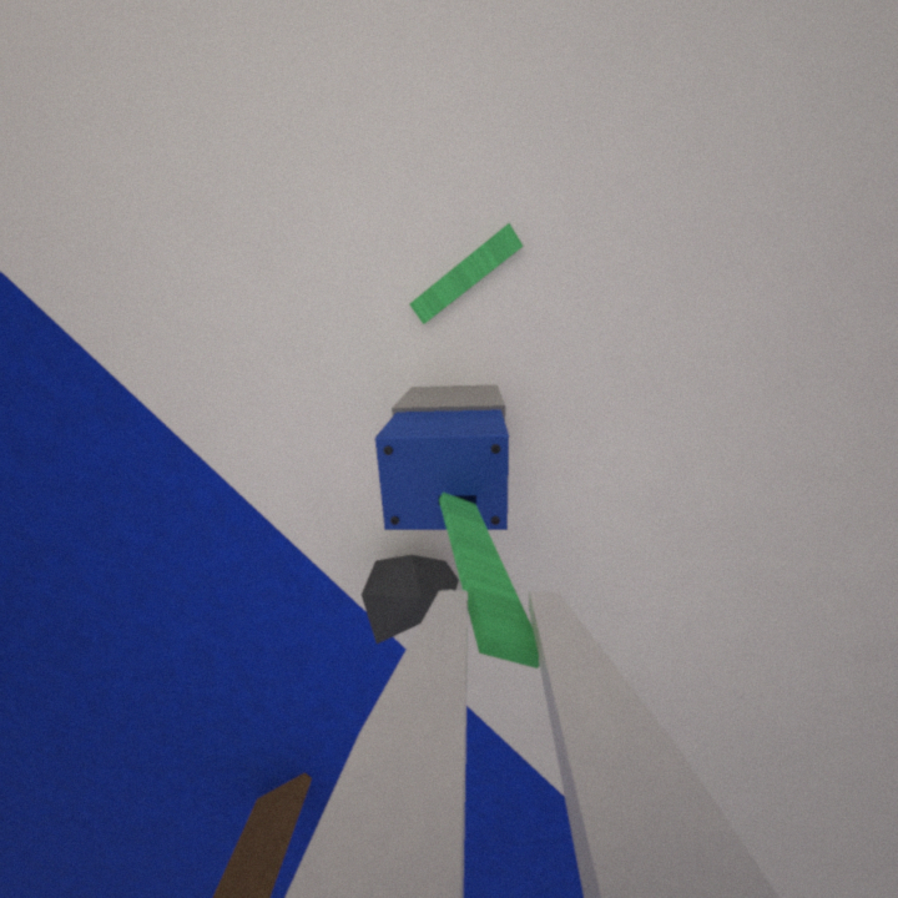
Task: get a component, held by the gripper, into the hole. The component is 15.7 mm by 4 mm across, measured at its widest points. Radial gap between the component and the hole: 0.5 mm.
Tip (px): (457, 502)
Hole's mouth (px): (457, 500)
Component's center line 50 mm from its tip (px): (485, 577)
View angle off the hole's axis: 27 degrees
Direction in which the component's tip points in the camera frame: [-0.14, -0.30, 0.94]
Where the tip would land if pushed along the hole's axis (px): (457, 498)
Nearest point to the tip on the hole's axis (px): (457, 505)
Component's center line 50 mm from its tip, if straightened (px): (450, 581)

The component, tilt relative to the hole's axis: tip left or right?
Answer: Left

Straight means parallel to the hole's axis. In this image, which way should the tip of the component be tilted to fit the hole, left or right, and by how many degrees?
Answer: Right, 12 degrees

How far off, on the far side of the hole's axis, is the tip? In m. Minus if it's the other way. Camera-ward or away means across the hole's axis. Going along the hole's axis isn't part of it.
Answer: -0.0014

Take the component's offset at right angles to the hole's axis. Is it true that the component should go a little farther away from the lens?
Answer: Yes

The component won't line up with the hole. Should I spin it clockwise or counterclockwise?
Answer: Spin it 28° counterclockwise.

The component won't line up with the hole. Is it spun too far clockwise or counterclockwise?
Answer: It's spun 28° too far clockwise.

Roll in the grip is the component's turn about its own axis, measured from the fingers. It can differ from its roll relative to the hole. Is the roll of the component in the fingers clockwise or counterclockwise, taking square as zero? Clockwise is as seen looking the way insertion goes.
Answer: Clockwise

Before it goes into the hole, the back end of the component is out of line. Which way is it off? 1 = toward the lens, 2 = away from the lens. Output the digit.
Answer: 1

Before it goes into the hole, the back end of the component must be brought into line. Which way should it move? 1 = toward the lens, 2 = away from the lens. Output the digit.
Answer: 2
